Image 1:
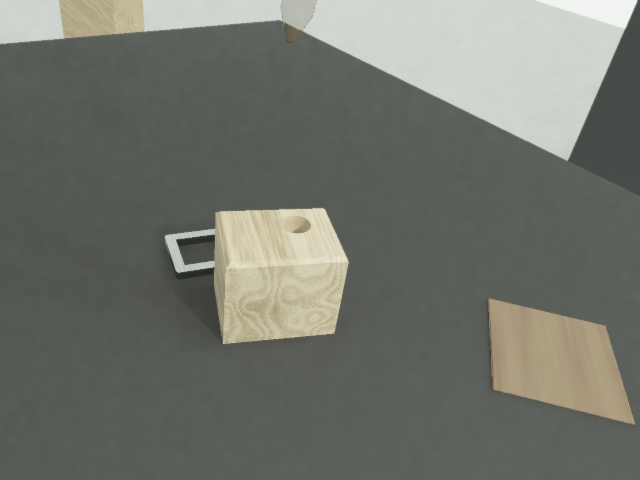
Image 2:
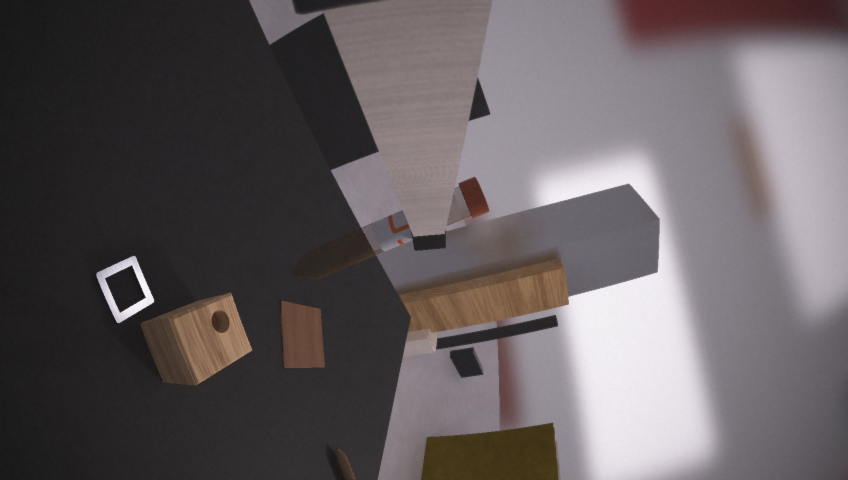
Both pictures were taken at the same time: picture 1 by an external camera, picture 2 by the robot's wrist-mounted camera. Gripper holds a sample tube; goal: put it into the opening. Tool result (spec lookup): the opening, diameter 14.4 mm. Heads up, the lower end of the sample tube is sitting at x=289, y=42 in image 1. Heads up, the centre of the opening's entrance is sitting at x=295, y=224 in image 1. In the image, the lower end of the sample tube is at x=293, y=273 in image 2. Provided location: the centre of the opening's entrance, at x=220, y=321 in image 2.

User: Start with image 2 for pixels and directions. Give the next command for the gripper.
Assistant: Tilt the sample tube's tail end 8.0 deg down in the image and 8.6 deg towards the camera, pivoting on its tip. Move the sample tube 16.4 mm down in the image and 9.1 mm away from the camera. Then slide it straight in.
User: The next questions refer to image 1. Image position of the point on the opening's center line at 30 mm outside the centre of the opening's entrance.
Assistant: x=302, y=166
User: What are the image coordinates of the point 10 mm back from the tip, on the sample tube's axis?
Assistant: x=295, y=16
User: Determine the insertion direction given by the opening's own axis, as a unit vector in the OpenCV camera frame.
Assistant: [-0.13, 0.80, 0.58]
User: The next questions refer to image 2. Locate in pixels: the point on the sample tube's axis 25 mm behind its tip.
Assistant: x=338, y=254
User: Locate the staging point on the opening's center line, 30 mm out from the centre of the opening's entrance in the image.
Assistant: x=250, y=316
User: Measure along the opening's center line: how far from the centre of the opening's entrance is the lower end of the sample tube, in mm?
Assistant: 76.4 mm
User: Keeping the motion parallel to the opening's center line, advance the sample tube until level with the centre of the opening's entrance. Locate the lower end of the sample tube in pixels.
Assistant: x=203, y=297
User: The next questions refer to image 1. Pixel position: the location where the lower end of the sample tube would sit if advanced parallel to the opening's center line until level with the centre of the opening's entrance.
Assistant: x=274, y=203
